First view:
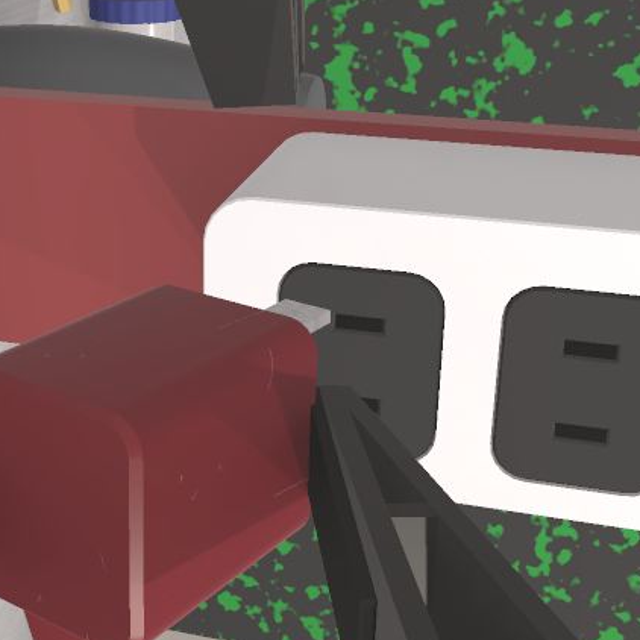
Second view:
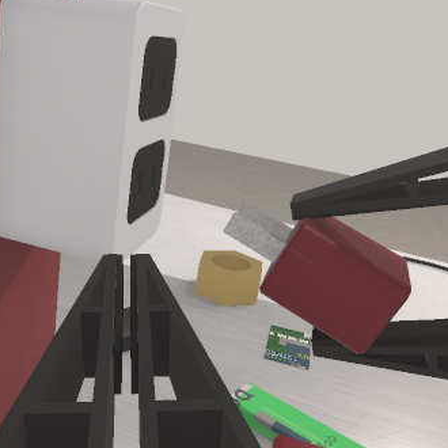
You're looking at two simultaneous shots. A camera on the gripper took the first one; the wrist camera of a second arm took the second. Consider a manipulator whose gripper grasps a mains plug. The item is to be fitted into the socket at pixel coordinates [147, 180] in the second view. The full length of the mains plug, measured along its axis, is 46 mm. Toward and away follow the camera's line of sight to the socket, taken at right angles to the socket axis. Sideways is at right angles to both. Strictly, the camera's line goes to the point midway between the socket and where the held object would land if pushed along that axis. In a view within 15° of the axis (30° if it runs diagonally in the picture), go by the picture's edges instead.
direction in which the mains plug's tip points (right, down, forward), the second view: [-0.83, -0.52, 0.20]
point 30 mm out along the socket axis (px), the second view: (239, 199)
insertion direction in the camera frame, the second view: [-0.93, -0.21, 0.30]
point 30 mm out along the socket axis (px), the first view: (312, 459)

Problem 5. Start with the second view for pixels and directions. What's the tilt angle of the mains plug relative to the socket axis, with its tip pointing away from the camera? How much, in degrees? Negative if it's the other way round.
-5

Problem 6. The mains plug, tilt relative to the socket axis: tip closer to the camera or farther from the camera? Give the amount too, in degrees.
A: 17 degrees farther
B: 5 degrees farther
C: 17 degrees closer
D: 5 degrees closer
D
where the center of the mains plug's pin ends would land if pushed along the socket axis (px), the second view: (130, 193)

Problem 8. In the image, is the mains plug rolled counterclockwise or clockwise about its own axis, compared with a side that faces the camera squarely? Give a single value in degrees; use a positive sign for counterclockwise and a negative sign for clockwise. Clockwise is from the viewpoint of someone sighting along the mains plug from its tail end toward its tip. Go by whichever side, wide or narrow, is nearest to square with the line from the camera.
20

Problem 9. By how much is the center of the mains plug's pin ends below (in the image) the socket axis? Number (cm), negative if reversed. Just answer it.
0.48

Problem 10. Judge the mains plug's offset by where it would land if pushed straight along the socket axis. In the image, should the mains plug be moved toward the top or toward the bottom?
Top
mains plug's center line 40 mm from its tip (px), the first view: (85, 488)

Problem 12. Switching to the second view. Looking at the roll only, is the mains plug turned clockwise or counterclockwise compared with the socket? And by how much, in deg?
0 degrees
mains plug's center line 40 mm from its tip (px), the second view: (364, 294)
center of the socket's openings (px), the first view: (356, 364)
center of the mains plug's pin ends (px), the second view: (234, 215)

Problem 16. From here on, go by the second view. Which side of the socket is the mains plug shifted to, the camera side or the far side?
The camera side, 13.3 mm.

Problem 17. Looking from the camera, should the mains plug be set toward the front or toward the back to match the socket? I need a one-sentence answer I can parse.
It should be set toward the back.
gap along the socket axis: 3.14 cm
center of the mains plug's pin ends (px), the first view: (307, 359)
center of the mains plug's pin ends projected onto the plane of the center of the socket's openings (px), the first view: (355, 273)

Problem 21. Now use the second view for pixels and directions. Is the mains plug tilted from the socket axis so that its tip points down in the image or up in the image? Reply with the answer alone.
up

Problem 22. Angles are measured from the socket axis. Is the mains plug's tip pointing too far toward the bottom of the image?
No
